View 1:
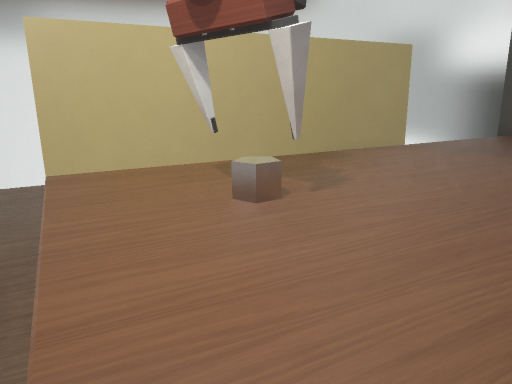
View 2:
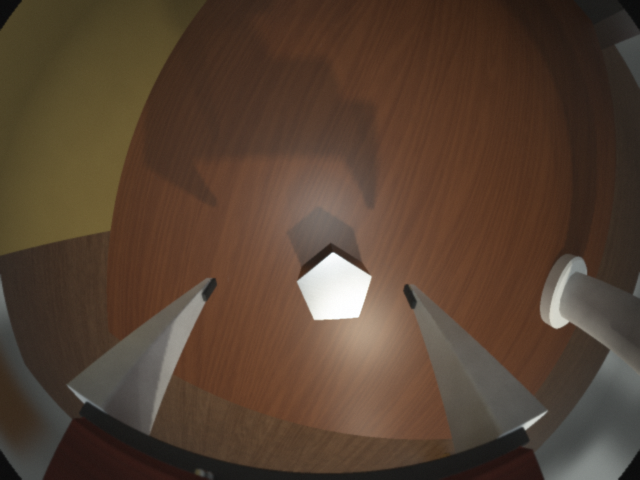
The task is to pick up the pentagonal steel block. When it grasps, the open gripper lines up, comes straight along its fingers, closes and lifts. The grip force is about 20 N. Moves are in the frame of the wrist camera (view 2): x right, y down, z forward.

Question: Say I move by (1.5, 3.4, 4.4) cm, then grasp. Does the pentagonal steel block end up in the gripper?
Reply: No

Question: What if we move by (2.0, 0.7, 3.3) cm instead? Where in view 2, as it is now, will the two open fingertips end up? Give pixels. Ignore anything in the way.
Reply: (265, 284) and (414, 286)

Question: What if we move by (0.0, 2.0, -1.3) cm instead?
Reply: (209, 324) and (409, 331)

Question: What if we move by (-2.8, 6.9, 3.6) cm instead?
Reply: (211, 357) and (342, 369)

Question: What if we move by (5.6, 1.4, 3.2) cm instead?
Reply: (319, 296) and (457, 293)
